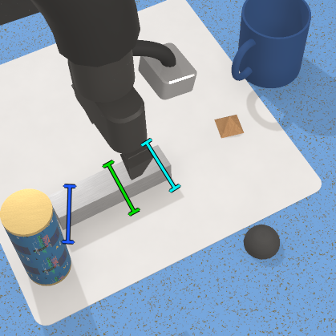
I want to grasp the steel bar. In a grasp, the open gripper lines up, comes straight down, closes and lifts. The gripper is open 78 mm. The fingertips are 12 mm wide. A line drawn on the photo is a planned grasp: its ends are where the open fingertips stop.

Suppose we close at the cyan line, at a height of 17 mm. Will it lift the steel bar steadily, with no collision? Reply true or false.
false
